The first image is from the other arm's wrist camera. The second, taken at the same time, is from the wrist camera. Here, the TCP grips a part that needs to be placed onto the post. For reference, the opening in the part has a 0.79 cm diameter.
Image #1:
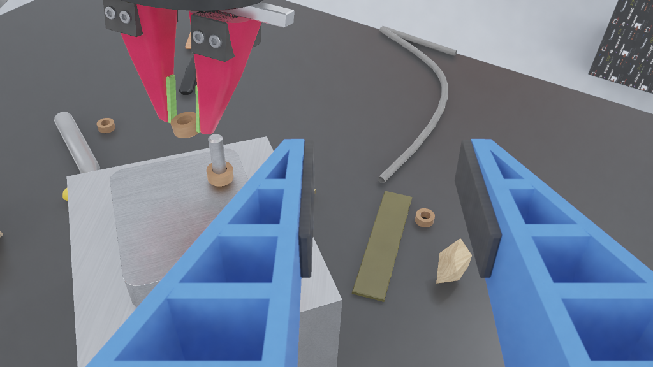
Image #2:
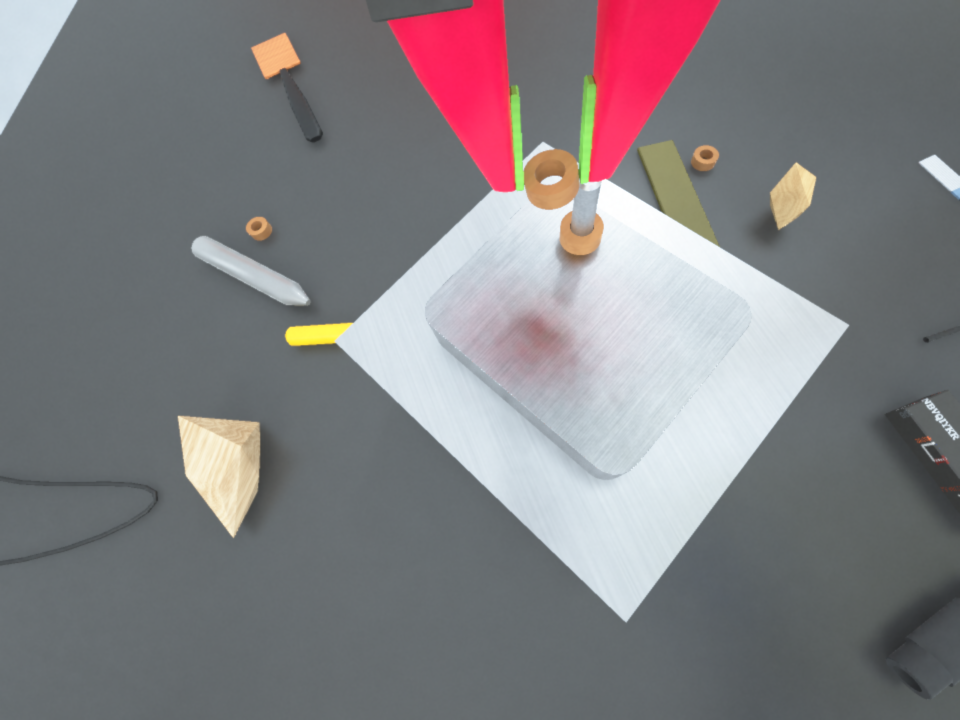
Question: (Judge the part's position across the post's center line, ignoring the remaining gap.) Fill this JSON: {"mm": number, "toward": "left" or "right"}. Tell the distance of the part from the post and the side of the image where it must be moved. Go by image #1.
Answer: {"mm": 12.8, "toward": "right"}
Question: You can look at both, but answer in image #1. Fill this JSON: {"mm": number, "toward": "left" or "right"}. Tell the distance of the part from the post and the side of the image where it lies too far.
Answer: {"mm": 12.8, "toward": "left"}
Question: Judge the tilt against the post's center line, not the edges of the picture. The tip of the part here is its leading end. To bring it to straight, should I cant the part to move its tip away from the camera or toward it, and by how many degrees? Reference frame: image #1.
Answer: Tip away from the camera, 4°
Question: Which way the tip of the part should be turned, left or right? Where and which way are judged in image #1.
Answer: It should be turned to the left.
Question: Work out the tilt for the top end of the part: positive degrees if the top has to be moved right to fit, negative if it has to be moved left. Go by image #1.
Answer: +7°
